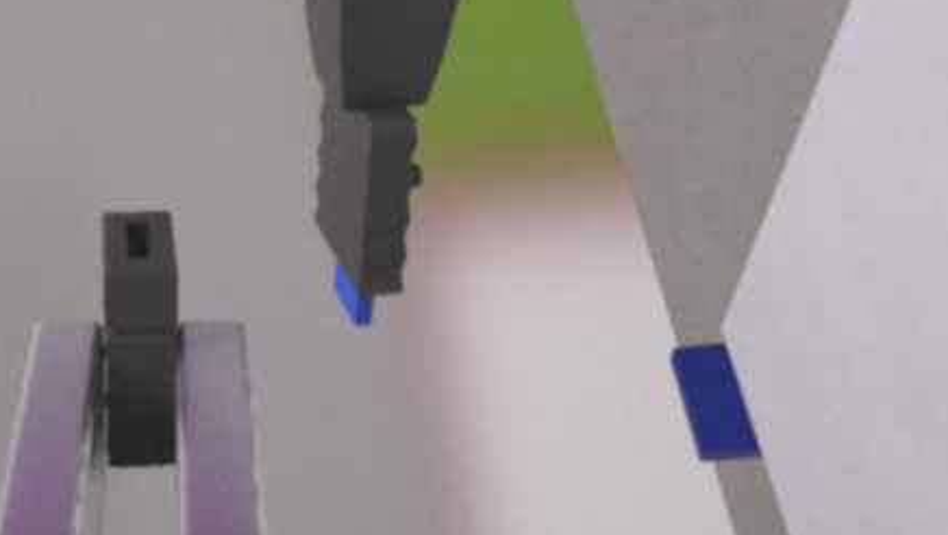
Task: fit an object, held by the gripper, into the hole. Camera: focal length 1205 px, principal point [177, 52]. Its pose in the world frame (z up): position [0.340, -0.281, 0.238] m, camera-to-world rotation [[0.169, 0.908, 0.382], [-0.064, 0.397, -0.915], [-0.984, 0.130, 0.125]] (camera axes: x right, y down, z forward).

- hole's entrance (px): [138, 239]
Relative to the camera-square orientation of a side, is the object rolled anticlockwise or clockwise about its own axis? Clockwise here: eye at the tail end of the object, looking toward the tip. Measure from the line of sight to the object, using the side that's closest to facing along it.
anticlockwise
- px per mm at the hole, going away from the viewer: 5.8
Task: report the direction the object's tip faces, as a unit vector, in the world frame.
[0.98, 0.00, 0.17]
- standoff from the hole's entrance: 3.1 mm
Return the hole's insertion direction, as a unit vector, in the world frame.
[0.98, 0.00, 0.17]
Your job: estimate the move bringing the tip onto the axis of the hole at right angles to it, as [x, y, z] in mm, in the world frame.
[-3.3, -13.7, 18.6]
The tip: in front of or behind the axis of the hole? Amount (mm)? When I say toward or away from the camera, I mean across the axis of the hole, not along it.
in front, 13.8 mm
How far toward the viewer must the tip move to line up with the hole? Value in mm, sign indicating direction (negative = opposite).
-13.8
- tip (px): [352, 306]
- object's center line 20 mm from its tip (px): [369, 85]
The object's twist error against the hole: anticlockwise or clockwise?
The twist error is anticlockwise.
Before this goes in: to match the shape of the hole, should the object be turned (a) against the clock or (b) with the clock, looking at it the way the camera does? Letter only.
b
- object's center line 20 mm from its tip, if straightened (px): [369, 85]
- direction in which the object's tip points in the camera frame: [-0.01, 0.92, 0.40]
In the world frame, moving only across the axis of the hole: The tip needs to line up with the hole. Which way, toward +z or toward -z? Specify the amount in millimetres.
+z, 18.6 mm
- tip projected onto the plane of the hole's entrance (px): [349, 337]
